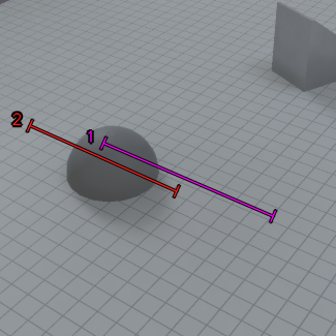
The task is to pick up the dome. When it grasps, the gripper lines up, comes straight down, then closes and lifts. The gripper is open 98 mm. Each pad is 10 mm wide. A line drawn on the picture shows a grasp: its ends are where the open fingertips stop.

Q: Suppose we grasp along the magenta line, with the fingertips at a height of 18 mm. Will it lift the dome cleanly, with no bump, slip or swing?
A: No
